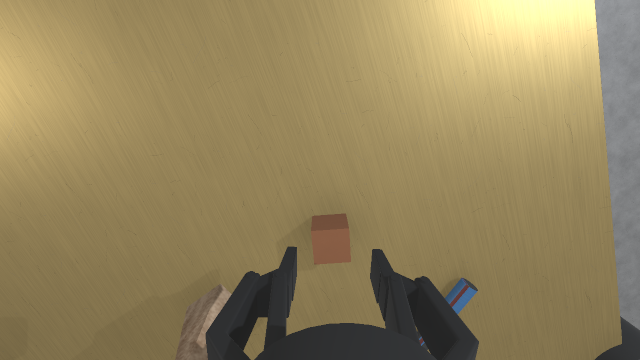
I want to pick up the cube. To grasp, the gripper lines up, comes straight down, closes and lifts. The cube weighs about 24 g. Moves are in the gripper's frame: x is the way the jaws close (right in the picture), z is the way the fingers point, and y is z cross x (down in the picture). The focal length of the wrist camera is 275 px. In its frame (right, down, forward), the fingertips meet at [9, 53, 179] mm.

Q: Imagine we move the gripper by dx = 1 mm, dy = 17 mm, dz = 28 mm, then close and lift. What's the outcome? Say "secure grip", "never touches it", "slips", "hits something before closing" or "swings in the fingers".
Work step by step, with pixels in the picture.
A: Open fingertips: [301, 261] and [364, 263]
Their height above the table: 40 mm
Way in: clear.
Between the pads: nothing. They close 10 mm short of it.
Answer: never touches it
